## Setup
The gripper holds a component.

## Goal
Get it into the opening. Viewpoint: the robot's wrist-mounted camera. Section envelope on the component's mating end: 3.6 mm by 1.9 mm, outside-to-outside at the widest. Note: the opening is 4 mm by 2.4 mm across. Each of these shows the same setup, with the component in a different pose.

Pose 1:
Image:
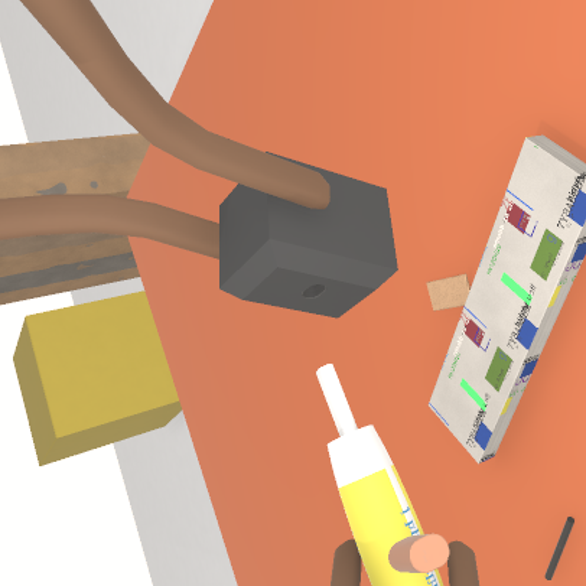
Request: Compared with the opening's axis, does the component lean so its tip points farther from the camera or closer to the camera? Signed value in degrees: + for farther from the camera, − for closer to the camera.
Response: -13
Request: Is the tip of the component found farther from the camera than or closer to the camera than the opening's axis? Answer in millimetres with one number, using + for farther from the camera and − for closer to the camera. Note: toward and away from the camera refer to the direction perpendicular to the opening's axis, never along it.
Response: -1.0
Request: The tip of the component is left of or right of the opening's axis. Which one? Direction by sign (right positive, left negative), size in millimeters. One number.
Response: 0.5

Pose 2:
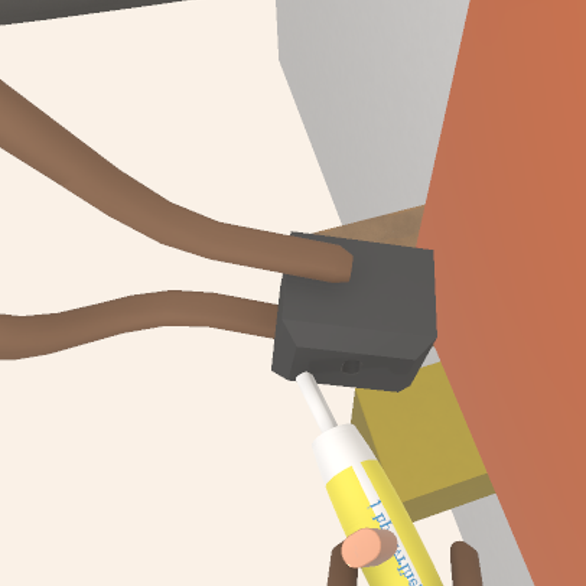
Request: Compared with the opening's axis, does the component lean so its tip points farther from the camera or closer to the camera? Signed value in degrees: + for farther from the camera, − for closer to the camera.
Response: -5
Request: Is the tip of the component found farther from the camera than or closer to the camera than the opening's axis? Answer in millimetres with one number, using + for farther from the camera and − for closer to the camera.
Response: 1.1
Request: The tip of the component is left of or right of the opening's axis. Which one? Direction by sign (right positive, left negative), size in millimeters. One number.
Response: -6.1

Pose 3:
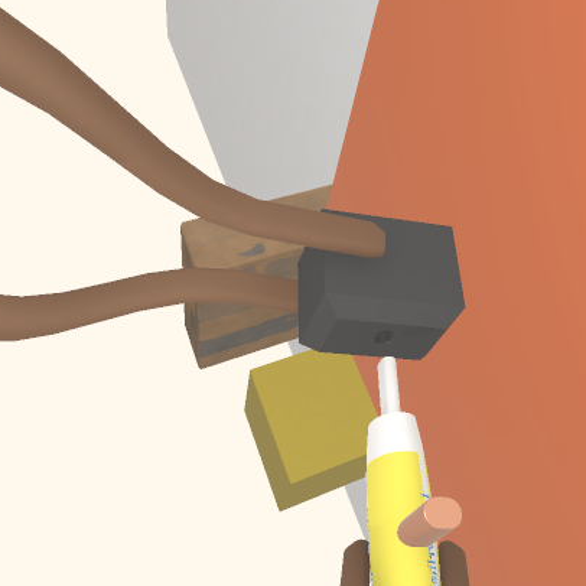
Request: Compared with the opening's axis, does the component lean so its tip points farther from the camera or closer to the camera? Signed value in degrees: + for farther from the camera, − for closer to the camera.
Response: 0
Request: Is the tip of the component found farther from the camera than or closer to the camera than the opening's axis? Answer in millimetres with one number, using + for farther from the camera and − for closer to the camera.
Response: 0.0
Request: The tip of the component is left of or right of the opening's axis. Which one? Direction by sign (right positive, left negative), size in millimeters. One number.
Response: 0.0

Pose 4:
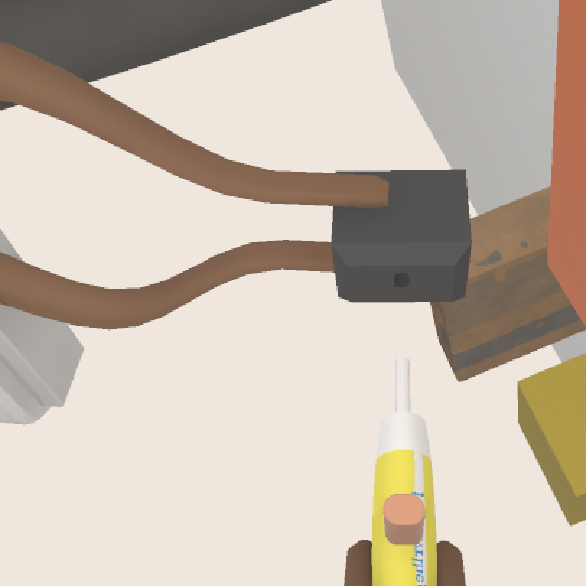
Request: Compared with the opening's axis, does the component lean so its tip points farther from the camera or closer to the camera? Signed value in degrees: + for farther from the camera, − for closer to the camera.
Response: 0
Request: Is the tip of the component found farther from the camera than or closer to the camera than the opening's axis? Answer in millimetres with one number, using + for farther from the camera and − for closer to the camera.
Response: 0.0
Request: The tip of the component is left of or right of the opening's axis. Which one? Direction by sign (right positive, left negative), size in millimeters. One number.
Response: 0.0

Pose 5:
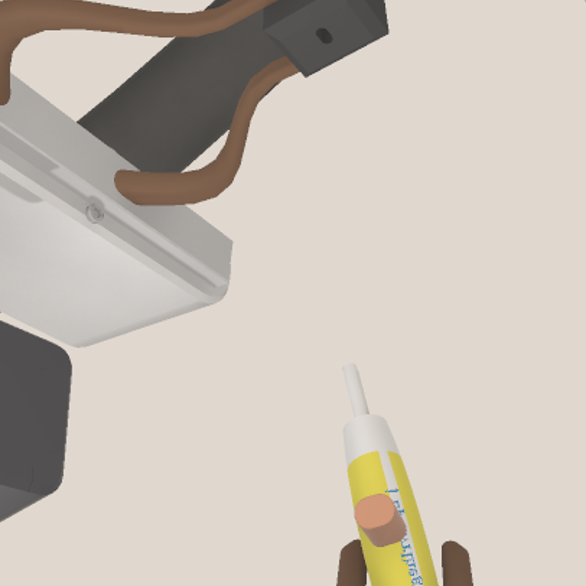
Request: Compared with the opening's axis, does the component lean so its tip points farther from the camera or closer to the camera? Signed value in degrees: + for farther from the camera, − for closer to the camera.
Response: 1
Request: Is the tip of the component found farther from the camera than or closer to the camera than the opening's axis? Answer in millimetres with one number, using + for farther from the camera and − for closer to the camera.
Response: 1.9
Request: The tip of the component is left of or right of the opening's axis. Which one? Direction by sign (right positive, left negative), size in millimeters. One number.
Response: 1.1

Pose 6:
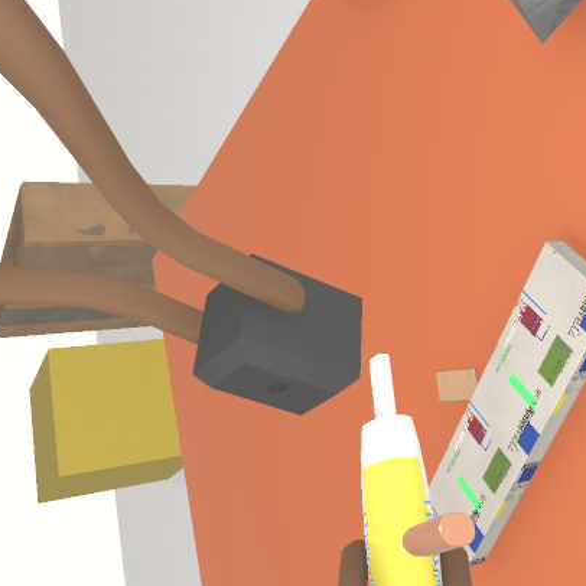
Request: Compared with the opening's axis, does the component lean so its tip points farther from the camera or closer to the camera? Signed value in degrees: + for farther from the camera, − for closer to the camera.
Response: -7
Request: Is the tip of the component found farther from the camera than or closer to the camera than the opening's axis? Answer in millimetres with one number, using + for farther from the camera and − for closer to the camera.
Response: -11.9
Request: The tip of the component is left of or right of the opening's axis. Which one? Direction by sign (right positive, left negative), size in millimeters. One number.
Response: 13.6
